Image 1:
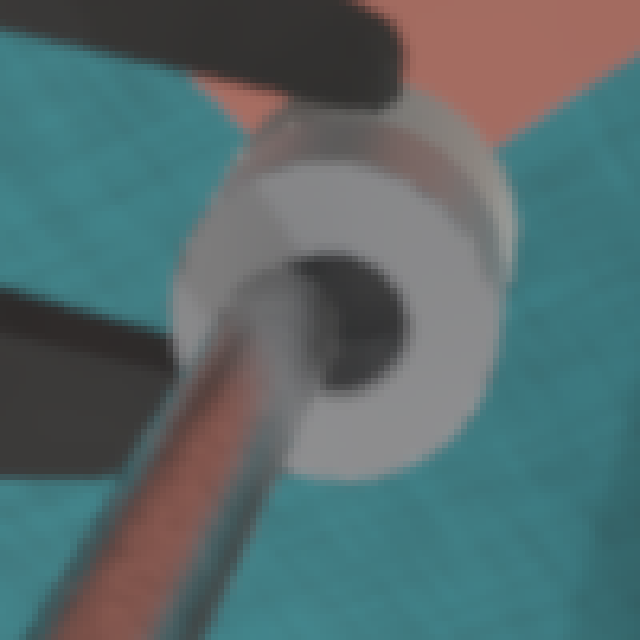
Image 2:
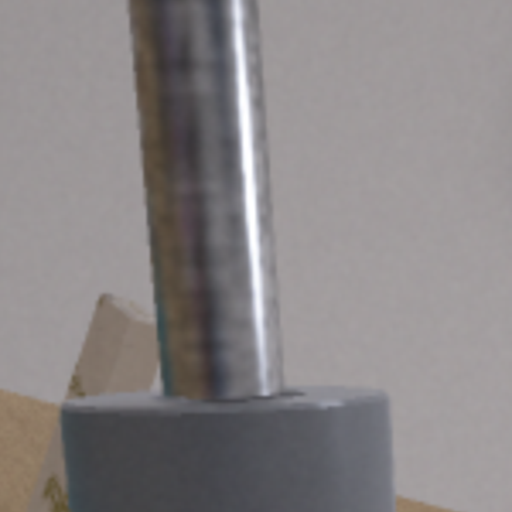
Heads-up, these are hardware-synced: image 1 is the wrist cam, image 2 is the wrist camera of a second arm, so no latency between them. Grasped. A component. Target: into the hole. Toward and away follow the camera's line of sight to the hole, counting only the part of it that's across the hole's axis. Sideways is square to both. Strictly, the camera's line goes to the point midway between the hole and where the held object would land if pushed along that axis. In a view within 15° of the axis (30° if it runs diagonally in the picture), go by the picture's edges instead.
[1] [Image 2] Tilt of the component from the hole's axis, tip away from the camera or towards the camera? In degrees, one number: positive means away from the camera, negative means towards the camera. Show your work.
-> If it were straight, the component would be seen about 87° from end-on
It's seen about 85° from end-on
Its tail end leans 87 - 85 = 2° towards the camera, so its tip points away from the camera
So: 2
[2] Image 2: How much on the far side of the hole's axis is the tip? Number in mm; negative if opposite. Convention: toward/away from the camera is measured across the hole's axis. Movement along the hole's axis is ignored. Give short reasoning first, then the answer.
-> Image 2: tip at (224, 392), hole at (229, 395)
Image 1: tip at (281, 326), hole at (334, 324)
Let g be the gap along the axis, d the offset away from image 2's camera, and s the offset to the right in image 2
s ≈ -0.3 mm
In image 2 it looks 0.2 mm out along the axis: 1.0 g + 0.06 d = 0.2
In image 1 it looks -3.8 mm across the axis (right is positive): 0.88 d + 0.47 s = -3.8
Solving: g = 0.4 mm, d = -4.2 mm
So: -4.2
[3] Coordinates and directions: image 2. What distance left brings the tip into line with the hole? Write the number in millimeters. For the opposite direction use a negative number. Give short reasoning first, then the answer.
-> Tip at (224, 392), hole at (229, 395)
Gap along the axis ≈ 0.5 mm
Pushed straight in, it lands at (224, 399)
Its miss has a component of 4.4 px left
Scale that way ≈ 13.2 px/mm
Offset = 4.4 / 13.2 = 0.3 mm
So: -0.3
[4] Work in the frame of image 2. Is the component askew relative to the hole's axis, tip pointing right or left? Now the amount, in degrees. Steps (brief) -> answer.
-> Tip at (224, 392)
20 mm back along its center line: (203, 121)
If it were straight, that would be at (203, 122)
The difference has a component of 0.3 px left
At about 14.04 px/mm, that's 0.3 / 14.04 = 0.0 mm
Its tail end leans asin(0.0 / 20) = 0° that way
So: 0°
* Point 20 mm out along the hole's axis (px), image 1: (307, 398)
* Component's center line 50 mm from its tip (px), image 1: (167, 543)
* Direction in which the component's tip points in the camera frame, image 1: [0.00, -0.45, 0.89]
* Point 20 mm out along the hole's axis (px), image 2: (209, 134)
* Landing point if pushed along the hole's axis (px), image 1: (281, 324)
